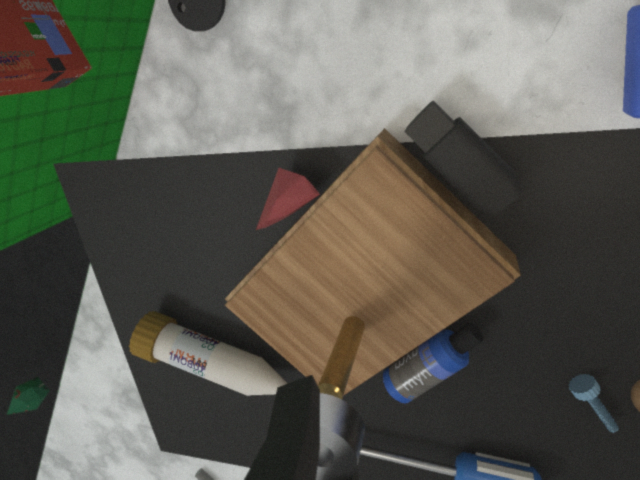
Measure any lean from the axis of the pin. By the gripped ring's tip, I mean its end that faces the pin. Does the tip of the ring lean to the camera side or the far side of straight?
It leans to the camera side, by 2°.
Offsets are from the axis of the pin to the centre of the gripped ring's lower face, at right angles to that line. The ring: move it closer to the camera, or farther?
Farther
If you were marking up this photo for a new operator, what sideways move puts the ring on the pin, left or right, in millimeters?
Left, 2.4 mm
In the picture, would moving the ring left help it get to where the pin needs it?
Yes
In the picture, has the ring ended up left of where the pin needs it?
No
